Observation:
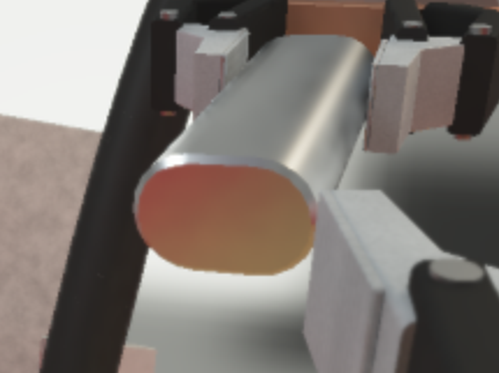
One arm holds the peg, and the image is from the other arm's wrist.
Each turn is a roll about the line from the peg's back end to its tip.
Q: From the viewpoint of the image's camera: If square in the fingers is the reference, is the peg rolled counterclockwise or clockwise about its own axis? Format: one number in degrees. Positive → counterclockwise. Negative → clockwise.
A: +3
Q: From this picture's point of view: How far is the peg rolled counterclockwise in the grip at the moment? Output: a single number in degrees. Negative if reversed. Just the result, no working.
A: +3
